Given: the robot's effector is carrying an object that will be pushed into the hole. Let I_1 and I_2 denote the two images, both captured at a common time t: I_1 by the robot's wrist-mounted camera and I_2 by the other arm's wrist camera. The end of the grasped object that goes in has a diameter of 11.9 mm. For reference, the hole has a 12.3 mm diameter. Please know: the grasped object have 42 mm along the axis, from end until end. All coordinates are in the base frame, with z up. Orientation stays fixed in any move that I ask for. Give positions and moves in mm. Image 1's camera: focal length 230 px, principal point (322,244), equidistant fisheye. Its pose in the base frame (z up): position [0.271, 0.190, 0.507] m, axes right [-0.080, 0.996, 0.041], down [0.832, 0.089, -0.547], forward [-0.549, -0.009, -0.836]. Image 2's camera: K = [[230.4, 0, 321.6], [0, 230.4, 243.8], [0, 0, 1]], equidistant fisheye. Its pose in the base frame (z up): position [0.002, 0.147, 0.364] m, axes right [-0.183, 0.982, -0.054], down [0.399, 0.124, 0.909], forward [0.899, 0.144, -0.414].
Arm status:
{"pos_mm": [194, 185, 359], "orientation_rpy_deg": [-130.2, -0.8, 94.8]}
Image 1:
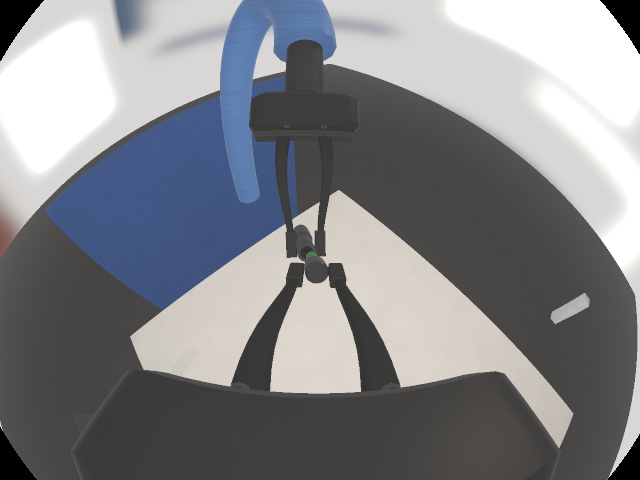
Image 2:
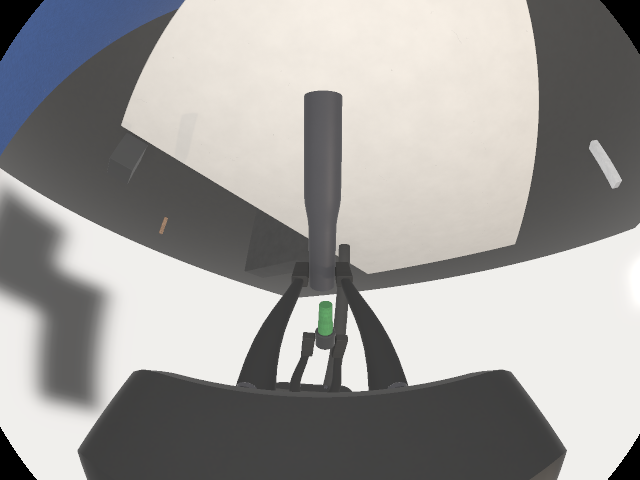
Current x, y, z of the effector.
[194, 185, 359]
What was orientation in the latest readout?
[-130.2, -0.8, 94.8]
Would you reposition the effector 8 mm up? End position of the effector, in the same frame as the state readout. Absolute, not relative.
[194, 185, 367]
